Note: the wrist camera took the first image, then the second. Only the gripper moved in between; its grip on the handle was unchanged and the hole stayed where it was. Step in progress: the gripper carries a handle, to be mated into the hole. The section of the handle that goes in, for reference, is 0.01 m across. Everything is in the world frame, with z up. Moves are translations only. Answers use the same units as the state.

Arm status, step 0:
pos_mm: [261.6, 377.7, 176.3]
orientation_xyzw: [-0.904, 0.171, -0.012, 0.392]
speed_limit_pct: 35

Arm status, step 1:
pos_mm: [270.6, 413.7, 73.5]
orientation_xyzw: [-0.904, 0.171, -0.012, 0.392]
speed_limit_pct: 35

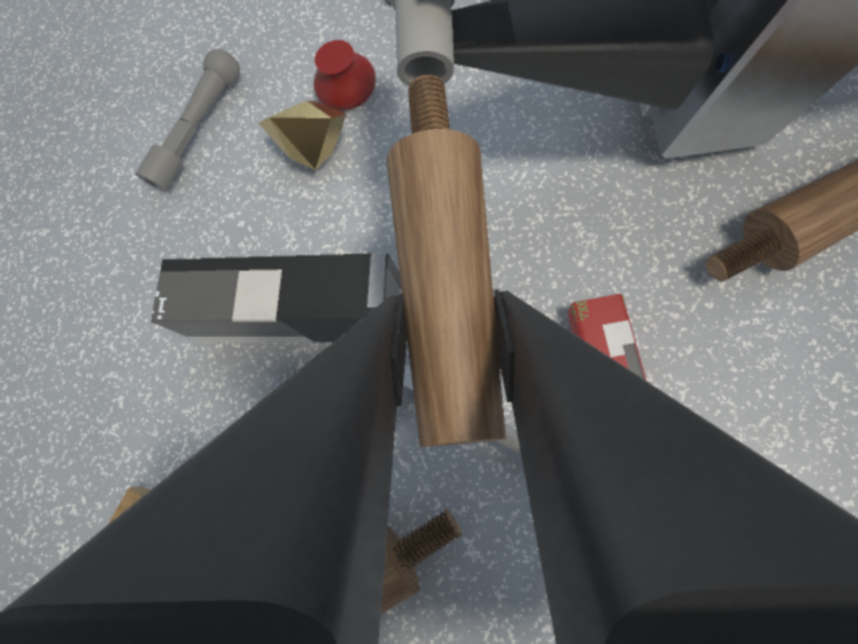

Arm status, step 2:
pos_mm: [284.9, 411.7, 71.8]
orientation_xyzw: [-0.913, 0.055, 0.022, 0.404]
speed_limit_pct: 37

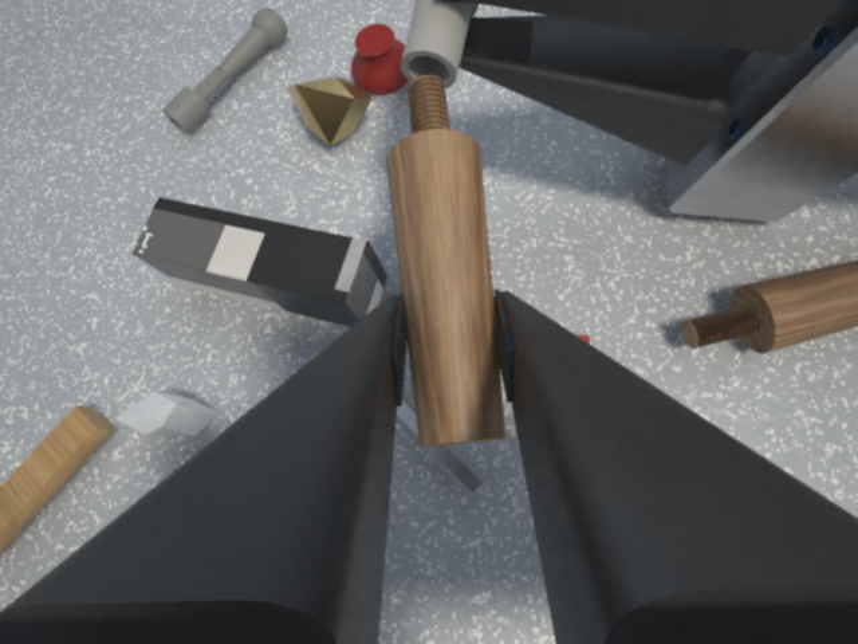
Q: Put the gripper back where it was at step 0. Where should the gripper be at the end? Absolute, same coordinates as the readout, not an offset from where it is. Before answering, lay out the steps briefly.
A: Now at [284.9, 411.7, 71.8]
Move by [-23.3, -34.0, 104.5]
x: 284.9 - 23.3 = 261.6
y: 411.7 - 34.0 = 377.7
z: 71.8 + 104.5 = 176.3
Answer: [261.6, 377.7, 176.3]
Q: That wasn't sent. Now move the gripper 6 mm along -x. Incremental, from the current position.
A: [-6.0, 0.0, 0.0]
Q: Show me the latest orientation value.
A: [-0.913, 0.055, 0.022, 0.404]
